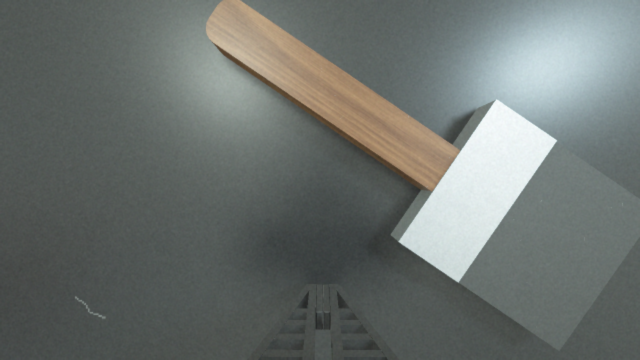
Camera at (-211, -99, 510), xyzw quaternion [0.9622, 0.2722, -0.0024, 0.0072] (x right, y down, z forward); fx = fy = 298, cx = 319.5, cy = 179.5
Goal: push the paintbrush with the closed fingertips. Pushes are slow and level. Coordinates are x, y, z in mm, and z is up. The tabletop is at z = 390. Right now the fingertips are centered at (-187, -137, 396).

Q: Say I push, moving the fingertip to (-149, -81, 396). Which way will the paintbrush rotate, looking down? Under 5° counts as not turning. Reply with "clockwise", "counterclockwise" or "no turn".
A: counterclockwise
